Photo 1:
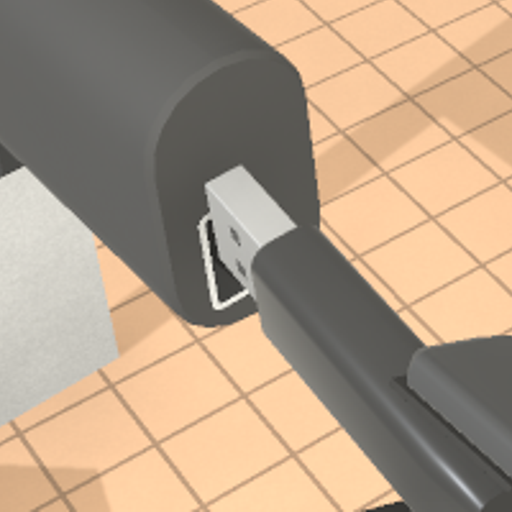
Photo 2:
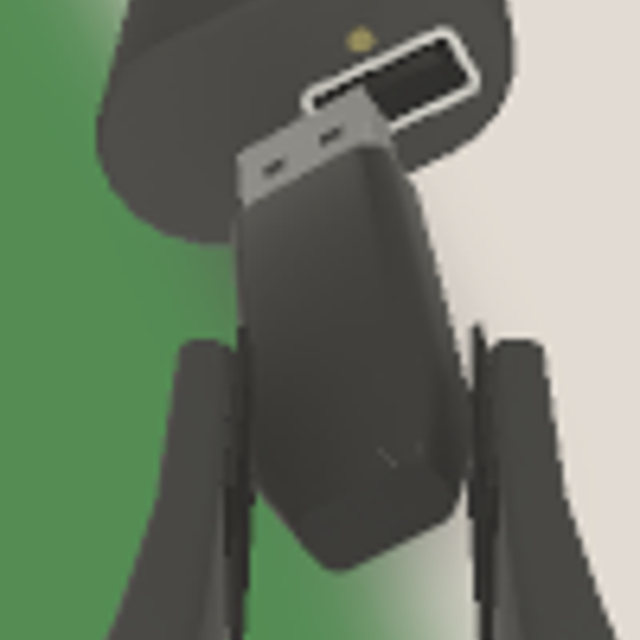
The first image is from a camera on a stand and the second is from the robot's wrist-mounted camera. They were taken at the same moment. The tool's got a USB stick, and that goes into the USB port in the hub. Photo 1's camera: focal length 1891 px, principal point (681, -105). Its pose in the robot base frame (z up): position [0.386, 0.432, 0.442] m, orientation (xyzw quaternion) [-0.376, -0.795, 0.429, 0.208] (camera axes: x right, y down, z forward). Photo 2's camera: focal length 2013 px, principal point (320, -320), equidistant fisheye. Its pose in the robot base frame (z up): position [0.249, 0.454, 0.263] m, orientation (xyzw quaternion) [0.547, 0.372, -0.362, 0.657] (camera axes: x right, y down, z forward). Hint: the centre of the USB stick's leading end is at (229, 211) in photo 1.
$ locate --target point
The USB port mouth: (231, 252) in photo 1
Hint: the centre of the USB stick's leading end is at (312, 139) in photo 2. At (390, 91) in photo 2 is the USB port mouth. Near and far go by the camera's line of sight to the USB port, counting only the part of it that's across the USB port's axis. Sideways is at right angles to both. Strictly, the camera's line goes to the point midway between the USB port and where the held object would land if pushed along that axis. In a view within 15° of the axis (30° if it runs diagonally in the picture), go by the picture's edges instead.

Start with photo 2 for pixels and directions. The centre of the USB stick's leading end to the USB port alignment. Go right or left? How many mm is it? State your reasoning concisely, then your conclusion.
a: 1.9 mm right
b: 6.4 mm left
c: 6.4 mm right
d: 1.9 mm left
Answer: Tip at (312, 139), USB port at (390, 91)
Gap along the axis ≈ 1.6 mm
Pushed straight in, it lands at (312, 130)
Its miss has a component of 77.8 px left
Scale that way ≈ 12.12 px/mm
Offset = 77.8 / 12.12 = 6.4 mm
=> c

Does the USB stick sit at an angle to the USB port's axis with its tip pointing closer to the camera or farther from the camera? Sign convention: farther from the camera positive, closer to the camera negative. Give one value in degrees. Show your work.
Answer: If it were straight, the USB stick would be seen about 27° from end-on
It's seen about 29° from end-on
Its back end leans 29 - 27 = 2° farther from the camera, so its tip points closer to the camera
=> -2

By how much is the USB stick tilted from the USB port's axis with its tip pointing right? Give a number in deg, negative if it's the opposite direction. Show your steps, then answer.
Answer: Tip at (312, 139)
30 mm back along its center line: (346, 341)
If it were straight, that would be at (303, 333)
The difference has a component of 42.6 px right
At about 14.54 px/mm, that's 42.6 / 14.54 = 2.9 mm
Its back end leans asin(2.9 / 30) = 6° that way, so its tip points left
=> -6

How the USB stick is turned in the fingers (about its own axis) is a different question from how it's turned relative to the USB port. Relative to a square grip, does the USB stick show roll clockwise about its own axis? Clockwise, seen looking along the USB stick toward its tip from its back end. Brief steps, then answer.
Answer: Across its tip, its midline runs from (250, 173) to (375, 103)
Square in the fingers, that would run from (239, 142) to (385, 135)
So it's rolled about 30° counterclockwise
=> no

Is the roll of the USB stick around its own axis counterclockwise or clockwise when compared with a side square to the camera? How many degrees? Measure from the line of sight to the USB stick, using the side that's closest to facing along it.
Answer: 23° counterclockwise

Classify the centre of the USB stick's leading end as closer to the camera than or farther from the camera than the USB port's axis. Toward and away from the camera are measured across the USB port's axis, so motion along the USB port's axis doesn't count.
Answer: farther

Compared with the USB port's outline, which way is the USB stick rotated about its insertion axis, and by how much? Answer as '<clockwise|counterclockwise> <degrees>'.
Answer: counterclockwise 3

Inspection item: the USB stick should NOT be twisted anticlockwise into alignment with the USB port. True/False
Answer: True
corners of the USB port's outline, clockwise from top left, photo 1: (204, 221), (244, 199), (257, 282), (218, 305)
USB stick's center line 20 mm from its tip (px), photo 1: (329, 325)
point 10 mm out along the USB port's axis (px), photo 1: (283, 299)
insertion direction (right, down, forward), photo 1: [-0.70, -0.39, 0.60]
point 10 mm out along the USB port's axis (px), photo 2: (392, 146)
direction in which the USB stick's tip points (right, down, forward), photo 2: [-0.08, -0.26, 0.96]
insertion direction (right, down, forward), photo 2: [0.02, -0.24, 0.97]
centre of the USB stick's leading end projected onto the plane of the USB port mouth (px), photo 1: (221, 203)

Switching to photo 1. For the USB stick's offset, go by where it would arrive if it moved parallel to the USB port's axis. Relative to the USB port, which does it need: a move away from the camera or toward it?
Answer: away

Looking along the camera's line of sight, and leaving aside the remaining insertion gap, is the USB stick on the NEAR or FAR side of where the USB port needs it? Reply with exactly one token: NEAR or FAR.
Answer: NEAR
